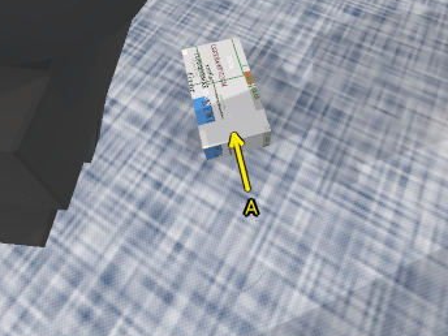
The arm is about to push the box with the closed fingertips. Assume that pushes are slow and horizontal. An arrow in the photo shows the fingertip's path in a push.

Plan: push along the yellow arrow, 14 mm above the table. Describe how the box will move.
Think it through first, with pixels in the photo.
The push goes from (247, 189) to (233, 134).
In the photo, it goes mostly up.
The center of mass is at (223, 95).
The push's line passes through the center of mass.
Pushing up, through the center of mass, slides it with almost no turn.
Answer: It slides along with almost no turn.
